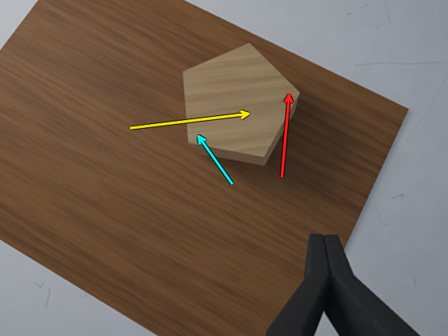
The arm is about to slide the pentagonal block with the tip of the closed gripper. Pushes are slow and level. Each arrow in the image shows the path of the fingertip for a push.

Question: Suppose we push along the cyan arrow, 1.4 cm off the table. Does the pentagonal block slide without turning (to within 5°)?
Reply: No
